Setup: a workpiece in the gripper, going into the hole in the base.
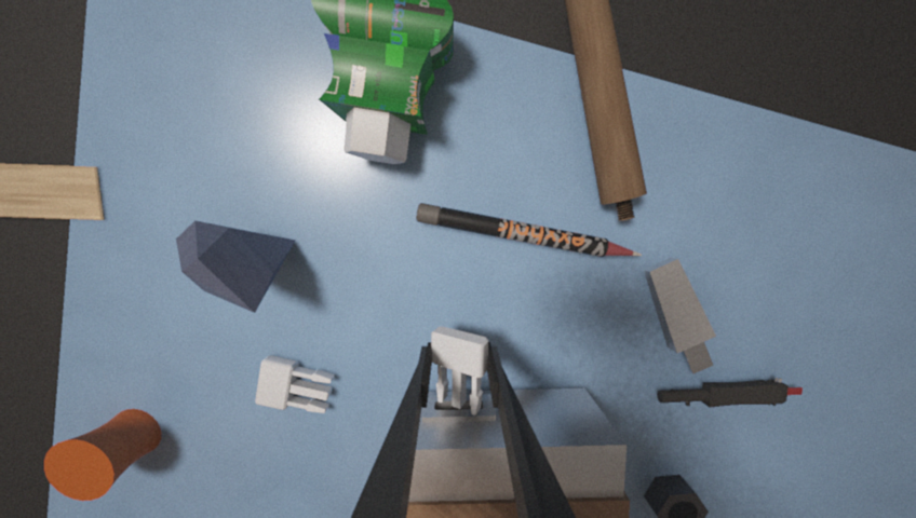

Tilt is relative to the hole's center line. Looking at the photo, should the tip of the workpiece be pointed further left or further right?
It should be pointed further right.

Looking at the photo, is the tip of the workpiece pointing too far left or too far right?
It's pointing too far left.

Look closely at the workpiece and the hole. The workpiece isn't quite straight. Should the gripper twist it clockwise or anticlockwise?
anticlockwise

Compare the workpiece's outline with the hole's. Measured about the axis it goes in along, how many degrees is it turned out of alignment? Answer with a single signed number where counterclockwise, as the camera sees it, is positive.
-28.0 degrees

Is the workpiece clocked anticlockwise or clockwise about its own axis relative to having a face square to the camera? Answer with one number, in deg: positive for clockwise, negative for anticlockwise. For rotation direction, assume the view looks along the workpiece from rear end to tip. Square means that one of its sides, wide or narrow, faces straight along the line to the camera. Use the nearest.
27.1

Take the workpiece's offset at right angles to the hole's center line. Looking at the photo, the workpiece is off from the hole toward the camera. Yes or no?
Yes

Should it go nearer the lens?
No

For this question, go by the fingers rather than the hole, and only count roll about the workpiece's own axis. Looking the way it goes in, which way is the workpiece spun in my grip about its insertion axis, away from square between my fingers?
Clockwise

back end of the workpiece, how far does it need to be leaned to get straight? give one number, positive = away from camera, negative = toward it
+6.8°

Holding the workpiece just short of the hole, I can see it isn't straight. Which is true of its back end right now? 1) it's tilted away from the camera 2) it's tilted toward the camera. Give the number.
2

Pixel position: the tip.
(458,404)

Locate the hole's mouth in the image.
(458,405)

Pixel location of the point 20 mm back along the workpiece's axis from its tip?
(459,369)

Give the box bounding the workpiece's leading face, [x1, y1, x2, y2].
[437, 394, 480, 415]

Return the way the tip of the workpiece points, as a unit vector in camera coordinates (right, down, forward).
[0.00, 0.96, 0.27]

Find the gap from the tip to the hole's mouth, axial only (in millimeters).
2.1

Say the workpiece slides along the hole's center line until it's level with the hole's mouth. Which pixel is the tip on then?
(459,408)
